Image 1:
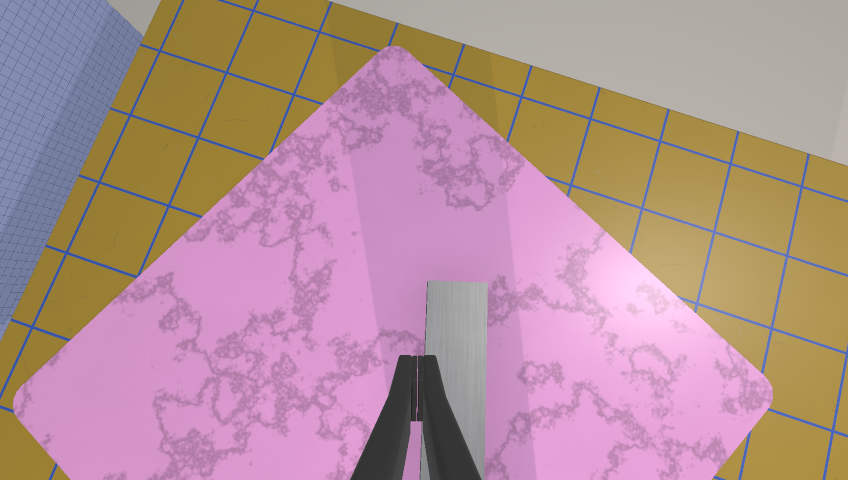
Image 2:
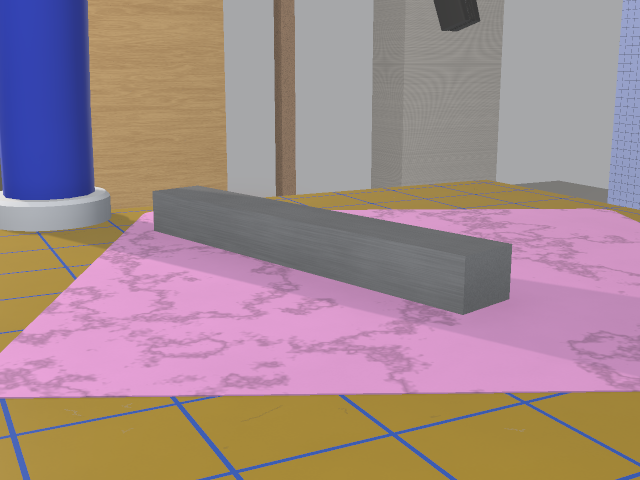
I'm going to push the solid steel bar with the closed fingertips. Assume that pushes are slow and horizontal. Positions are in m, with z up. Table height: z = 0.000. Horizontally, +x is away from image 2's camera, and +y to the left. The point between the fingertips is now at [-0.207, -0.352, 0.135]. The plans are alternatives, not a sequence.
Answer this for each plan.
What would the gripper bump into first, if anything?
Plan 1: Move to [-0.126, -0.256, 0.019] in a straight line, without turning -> The solid steel bar
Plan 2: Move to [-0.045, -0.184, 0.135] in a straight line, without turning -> Nothing
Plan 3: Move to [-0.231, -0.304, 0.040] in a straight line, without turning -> Nothing
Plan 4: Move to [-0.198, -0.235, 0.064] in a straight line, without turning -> Nothing
